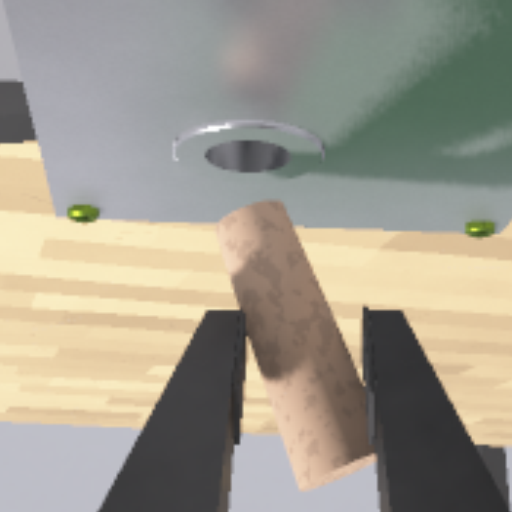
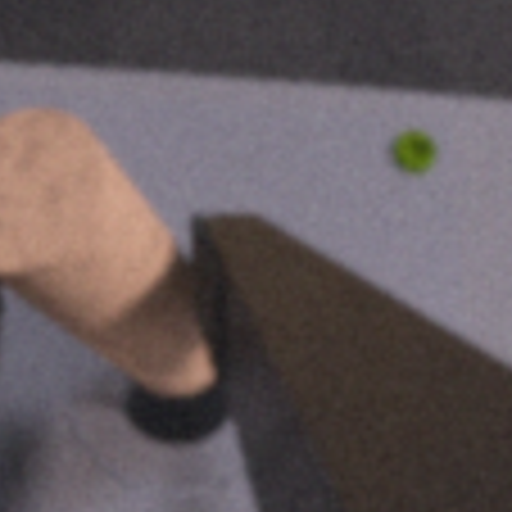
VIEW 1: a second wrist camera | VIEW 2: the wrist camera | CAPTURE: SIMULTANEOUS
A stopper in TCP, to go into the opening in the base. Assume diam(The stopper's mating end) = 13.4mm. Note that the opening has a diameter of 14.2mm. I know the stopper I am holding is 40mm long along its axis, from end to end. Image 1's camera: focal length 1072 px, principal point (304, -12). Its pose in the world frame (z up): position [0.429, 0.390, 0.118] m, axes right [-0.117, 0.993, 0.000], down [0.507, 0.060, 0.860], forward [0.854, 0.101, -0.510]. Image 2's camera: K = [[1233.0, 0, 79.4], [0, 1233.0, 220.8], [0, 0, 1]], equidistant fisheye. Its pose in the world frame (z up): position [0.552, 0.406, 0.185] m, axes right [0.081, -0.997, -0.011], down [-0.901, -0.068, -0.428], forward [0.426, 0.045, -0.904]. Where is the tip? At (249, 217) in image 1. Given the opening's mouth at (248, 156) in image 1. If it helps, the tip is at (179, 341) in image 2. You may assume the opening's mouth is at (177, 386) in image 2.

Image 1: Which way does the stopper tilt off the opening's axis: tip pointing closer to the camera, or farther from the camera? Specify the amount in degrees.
Farther, 1.3 degrees

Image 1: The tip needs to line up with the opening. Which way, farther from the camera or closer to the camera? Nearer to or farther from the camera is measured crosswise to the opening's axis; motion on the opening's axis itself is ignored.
Closer
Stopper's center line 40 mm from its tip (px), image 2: (23, 190)
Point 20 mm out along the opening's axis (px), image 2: (190, 324)
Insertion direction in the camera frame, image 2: [0.01, 0.43, 0.90]
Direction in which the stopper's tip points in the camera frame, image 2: [0.38, 0.38, 0.84]
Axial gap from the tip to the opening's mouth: 9.6 mm
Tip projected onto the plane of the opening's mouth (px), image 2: (174, 369)
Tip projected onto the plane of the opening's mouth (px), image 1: (250, 161)

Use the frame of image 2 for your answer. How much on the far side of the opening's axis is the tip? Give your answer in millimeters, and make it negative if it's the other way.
1.9

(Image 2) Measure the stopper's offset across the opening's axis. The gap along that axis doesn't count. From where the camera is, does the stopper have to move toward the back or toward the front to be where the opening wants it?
front
